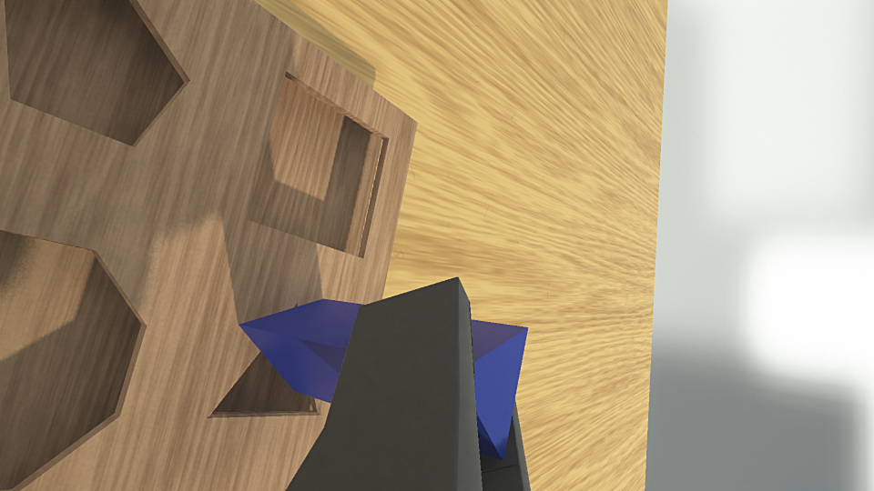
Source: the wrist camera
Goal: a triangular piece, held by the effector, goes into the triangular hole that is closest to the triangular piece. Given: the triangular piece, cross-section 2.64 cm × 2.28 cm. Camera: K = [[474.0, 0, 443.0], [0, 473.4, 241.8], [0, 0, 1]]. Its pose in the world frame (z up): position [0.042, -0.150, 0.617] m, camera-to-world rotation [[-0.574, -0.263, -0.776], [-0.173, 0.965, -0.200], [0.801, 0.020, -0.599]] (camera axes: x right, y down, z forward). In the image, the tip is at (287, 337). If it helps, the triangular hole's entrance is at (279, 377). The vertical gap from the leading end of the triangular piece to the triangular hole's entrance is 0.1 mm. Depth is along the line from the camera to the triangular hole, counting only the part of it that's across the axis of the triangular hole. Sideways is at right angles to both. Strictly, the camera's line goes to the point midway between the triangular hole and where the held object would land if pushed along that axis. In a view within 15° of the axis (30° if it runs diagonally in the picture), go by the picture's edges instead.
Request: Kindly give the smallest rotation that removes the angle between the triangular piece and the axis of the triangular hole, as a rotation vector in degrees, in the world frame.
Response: [0, 0, 0]

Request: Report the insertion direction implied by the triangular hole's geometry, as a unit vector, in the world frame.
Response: [0.00, 0.00, -1.00]

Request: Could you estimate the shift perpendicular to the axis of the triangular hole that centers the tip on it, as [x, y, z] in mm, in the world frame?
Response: [-0.6, 10.5, 0.0]

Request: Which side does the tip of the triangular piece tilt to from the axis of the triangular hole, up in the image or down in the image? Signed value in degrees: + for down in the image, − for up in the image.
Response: 0

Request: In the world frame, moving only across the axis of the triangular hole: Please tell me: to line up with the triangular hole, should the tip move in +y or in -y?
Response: +y

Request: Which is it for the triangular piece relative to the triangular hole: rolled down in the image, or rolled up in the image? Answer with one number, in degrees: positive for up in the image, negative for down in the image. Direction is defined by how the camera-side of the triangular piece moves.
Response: 36

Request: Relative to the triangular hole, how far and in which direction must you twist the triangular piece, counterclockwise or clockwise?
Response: Twist it 36° counterclockwise.

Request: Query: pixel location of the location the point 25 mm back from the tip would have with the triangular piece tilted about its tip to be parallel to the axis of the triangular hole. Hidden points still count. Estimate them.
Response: (350, 352)

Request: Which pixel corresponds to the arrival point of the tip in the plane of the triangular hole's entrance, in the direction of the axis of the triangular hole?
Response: (287, 337)
